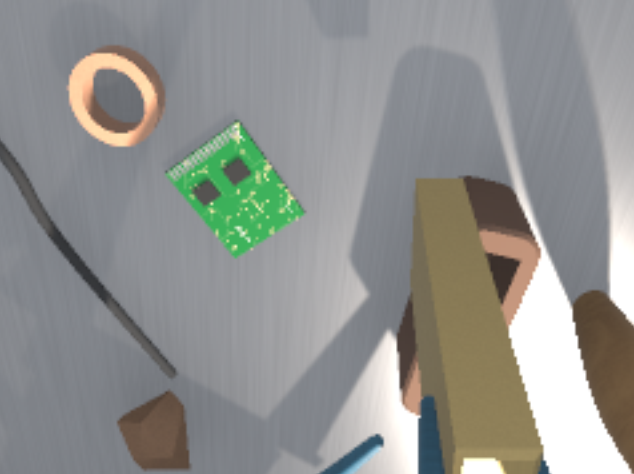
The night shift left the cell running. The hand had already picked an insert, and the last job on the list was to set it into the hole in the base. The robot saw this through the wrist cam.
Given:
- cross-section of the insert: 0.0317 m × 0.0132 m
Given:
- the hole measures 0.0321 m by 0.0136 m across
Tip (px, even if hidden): (434, 231)
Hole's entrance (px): (483, 298)
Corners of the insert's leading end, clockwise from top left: (419, 181), (457, 181), (449, 276), (414, 276)
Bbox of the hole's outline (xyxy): [449, 251, 521, 342]
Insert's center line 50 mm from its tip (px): (450, 319)
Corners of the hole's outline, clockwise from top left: (481, 251), (521, 260), (486, 342), (449, 334)
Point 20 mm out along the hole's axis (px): (492, 331)
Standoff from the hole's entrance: 11.3 mm
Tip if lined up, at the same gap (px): (488, 316)
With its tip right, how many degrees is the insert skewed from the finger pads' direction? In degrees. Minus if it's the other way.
0.5
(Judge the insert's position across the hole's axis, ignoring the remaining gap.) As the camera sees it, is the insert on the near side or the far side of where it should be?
the near side
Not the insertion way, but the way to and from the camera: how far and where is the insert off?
33.4 mm too close to the camera
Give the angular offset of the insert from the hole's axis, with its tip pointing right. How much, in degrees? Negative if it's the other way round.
0.2
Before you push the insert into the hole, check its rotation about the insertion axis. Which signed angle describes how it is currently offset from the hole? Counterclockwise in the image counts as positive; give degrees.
+13.4°
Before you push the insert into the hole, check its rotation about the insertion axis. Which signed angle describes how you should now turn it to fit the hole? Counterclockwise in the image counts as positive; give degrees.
-13.4°
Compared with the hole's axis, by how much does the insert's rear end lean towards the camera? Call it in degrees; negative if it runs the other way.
1.0
